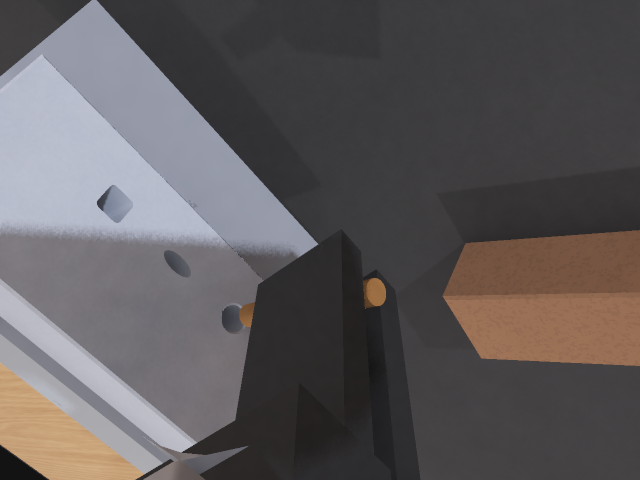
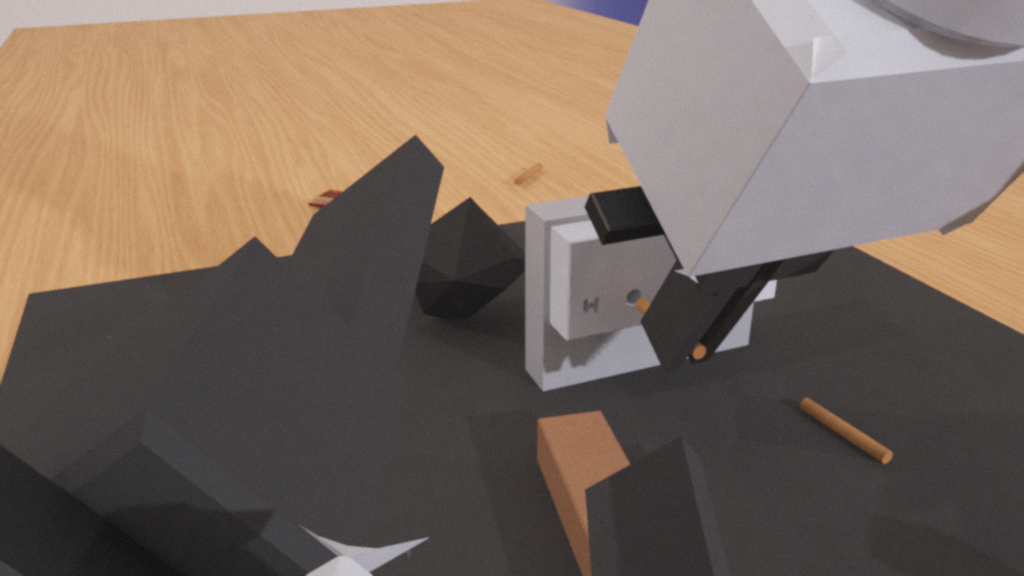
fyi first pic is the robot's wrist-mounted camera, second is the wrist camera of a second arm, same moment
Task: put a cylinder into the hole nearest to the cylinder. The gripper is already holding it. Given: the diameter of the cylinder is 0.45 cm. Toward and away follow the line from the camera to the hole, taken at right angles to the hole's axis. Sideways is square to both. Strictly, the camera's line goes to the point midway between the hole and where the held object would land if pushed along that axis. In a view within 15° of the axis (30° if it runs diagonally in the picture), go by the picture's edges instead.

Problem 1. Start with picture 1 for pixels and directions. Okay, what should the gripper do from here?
It's lined up and straight, so slide it straight in.

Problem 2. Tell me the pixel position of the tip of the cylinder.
(248, 315)

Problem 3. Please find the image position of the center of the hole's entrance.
(234, 318)

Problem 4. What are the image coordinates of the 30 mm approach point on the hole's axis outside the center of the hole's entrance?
(335, 300)

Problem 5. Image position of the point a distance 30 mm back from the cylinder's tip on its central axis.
(355, 295)

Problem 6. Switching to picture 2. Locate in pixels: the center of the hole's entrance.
(634, 297)

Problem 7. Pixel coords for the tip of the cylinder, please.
(641, 303)

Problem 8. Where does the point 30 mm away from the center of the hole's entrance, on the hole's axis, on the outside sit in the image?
(682, 337)

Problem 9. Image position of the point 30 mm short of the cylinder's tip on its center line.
(691, 345)

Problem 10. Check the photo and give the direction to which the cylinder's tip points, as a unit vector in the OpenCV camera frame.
[-0.37, -0.40, 0.84]

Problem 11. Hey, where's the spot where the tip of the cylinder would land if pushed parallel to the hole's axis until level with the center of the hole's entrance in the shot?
(634, 297)

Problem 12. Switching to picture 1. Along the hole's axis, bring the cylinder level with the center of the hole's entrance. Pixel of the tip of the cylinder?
(234, 318)
